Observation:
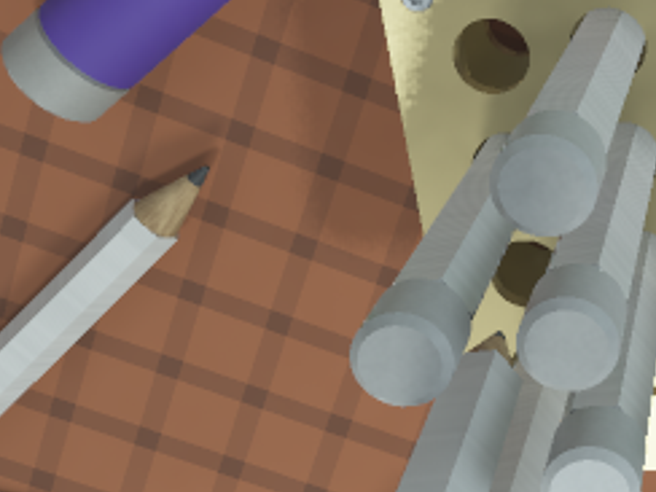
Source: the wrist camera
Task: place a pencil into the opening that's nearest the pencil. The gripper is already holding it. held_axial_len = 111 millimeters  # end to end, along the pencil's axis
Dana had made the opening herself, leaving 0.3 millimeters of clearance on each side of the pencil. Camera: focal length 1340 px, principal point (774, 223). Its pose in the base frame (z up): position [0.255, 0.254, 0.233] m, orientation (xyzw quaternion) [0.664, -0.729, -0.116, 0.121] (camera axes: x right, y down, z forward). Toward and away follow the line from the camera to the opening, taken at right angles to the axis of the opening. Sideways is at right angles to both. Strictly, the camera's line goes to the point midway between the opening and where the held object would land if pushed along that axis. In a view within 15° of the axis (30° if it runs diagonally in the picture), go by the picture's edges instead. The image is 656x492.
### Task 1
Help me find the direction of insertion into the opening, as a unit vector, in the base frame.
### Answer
[0.00, 0.00, -1.00]
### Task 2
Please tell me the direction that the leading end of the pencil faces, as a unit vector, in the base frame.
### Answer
[0.04, 0.00, -1.00]
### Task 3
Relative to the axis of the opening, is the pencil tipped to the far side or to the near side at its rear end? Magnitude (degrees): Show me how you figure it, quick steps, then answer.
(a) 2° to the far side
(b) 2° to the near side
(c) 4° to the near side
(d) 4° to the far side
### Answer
If it were straight, the pencil would be seen about 26° from end-on
It's seen about 28° from end-on
Its rear end leans 28 - 26 = 2° to the far side, so its leading end points to the near side
Final answer: a
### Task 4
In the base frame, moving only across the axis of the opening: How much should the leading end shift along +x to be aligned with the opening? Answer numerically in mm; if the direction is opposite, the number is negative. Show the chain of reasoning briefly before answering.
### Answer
Move right ≈ 0.3 mm, along [-0.49, -0.87, 0.00]
Move to the far side ≈ 0.7 mm, along [-0.87, 0.49, 0.00]
x: 0.3 × -0.49 + 0.7 × -0.87 = -0.8 mm
Final answer: -0.8
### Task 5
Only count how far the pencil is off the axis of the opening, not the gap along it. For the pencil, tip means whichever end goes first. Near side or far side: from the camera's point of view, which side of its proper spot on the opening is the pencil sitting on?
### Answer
Near side
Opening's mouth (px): (526, 274)
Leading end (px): (499, 334)
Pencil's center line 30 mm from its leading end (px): (457, 451)
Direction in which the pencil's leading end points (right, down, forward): [-0.03, -0.36, 0.93]
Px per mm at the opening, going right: 6.7
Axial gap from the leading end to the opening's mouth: 23.7 mm
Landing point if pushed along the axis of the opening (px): (526, 269)
